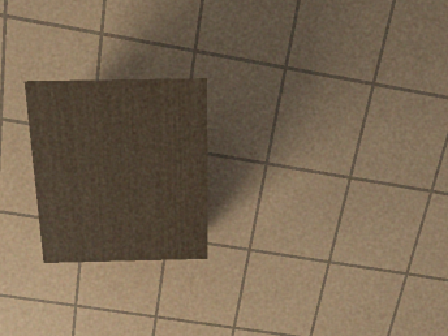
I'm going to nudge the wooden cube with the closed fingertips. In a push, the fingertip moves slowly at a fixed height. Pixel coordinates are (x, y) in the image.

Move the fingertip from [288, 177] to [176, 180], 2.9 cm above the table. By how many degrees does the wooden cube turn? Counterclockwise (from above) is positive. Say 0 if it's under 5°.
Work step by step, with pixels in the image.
In the image, it goes mostly left.
The center of mass is at [129, 179].
The push's line passes through the center of mass.
Pushing left, through the center of mass, slides it with almost no turn.
Answer: 0
